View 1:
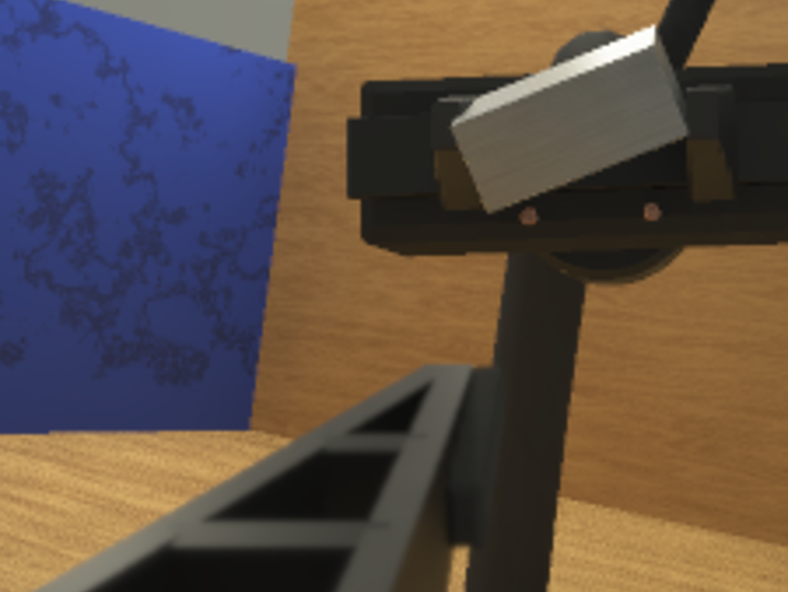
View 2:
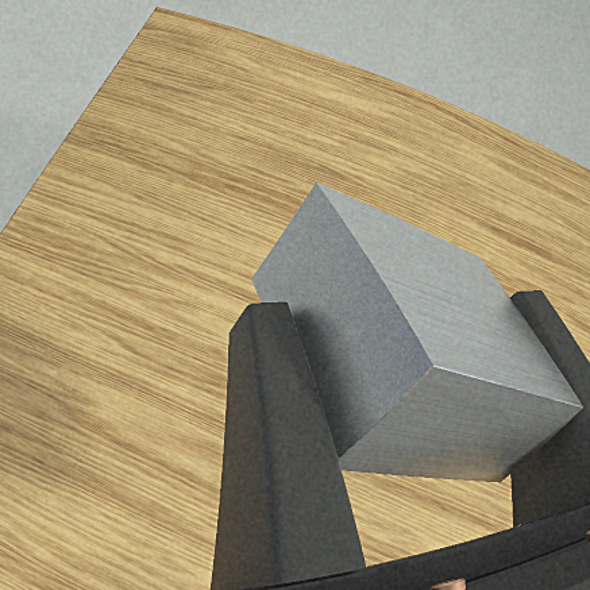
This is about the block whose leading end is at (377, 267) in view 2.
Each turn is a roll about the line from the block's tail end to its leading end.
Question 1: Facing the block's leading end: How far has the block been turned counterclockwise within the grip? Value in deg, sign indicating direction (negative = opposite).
20
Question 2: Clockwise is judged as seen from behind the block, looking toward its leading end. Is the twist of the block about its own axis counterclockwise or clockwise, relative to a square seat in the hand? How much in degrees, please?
clockwise, 20°
